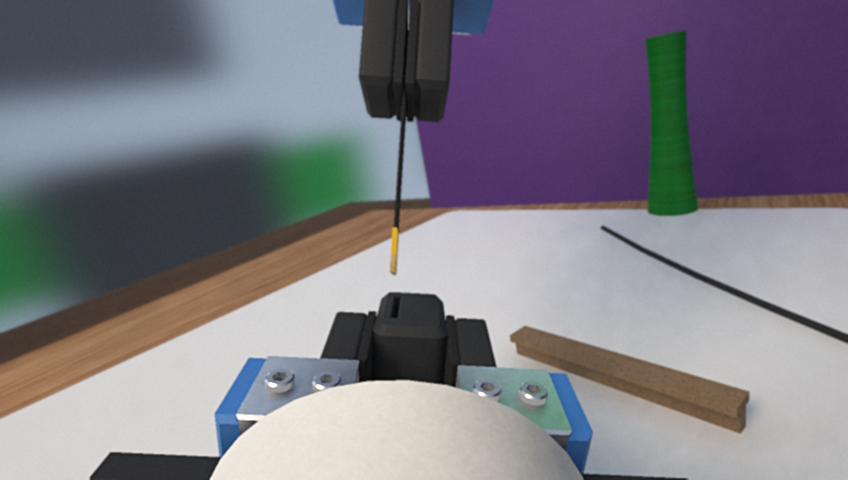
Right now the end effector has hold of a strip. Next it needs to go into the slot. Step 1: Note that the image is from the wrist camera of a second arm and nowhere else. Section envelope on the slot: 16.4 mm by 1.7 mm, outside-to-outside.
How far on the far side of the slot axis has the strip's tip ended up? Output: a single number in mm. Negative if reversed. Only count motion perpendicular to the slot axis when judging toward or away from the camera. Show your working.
Tip at (393, 273), slot at (396, 305)
Gap along the axis ≈ 10.6 mm
Pushed straight in, it lands at (391, 315)
Its miss has a component of 9.4 px nearer to the camera
Scale that way ≈ 1.43 px/mm
Offset = 9.4 / 1.43 = 6.6 mm
Answer: -6.6

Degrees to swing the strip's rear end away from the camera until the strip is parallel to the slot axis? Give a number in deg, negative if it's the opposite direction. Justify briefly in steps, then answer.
If it were straight, the strip would be seen about 74° from end-on
It's seen about 93° from end-on
Its rear end leans 93 - 74 = 19° further from the camera, so its tip points nearer to the camera
Answer: -19

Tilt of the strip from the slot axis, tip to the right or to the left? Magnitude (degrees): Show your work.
Tip at (393, 273)
30 mm back along its center line: (401, 152)
If it were straight, that would be at (399, 146)
The difference has a component of 2.3 px to the right
At about 4.22 px/mm, that's 2.3 / 4.22 = 0.5 mm
Its rear end leans asin(0.5 / 30) = 1° that way, so its tip points to the left
Answer: 1° left
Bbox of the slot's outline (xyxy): [390, 295, 400, 317]
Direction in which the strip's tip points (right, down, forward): [-0.06, 0.99, -0.12]
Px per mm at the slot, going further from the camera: 1.4
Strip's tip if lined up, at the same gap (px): (398, 266)
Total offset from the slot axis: 6.7 mm
